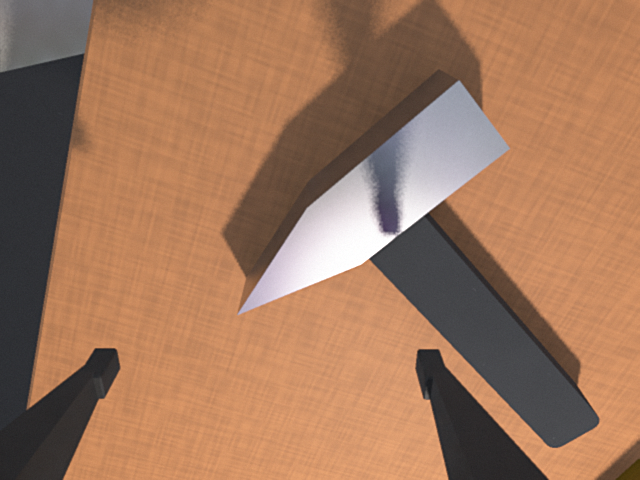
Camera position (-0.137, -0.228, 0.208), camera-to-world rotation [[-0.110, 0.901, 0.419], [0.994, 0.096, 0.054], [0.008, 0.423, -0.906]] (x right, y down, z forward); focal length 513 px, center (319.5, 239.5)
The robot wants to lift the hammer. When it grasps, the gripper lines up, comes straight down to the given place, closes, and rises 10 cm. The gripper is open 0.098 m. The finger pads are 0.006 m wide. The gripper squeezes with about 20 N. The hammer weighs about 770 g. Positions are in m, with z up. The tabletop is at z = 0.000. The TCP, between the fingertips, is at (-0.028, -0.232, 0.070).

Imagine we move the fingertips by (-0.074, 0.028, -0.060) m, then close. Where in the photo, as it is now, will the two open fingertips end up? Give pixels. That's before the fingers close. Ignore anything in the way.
(238, 107) and (495, 109)

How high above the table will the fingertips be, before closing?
0.010 m

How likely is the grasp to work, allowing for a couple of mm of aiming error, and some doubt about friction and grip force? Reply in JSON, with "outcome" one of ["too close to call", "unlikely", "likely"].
{"outcome": "unlikely"}
